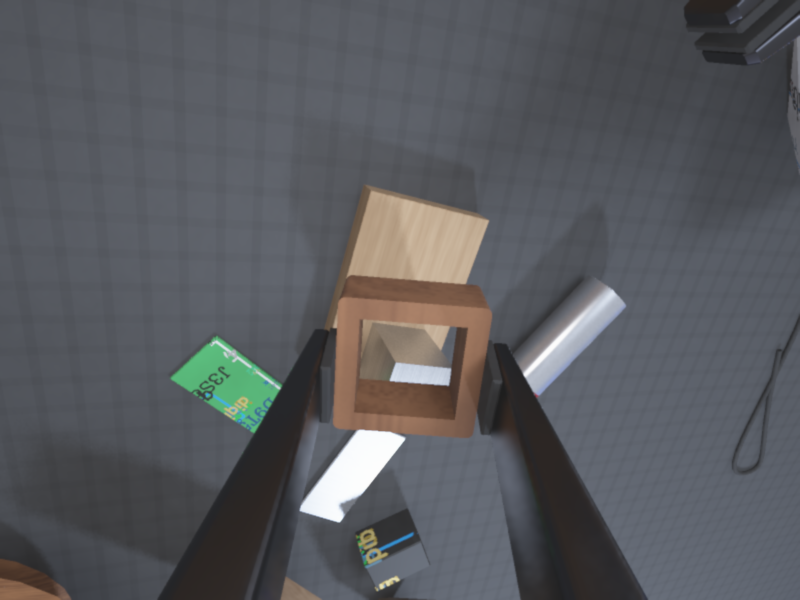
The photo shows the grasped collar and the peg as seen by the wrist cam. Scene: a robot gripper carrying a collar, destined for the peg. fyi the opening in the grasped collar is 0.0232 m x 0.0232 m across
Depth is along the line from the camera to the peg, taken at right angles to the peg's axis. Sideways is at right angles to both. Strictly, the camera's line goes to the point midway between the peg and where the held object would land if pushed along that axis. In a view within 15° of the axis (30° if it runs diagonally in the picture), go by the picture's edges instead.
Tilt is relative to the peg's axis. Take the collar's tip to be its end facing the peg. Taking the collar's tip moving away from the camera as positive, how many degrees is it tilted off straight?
13°

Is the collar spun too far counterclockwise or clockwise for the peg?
Counterclockwise

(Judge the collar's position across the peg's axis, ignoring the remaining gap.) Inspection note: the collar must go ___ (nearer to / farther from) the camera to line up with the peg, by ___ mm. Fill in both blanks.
Farther from, 44 mm

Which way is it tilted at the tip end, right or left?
right

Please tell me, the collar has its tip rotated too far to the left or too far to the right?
Too far to the right.
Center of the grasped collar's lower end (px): (408, 341)
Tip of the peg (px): (416, 393)
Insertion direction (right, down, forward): [-0.30, -0.42, 0.85]
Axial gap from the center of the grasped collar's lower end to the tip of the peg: 32 mm
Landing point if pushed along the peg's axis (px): (374, 290)
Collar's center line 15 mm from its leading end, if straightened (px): (429, 373)
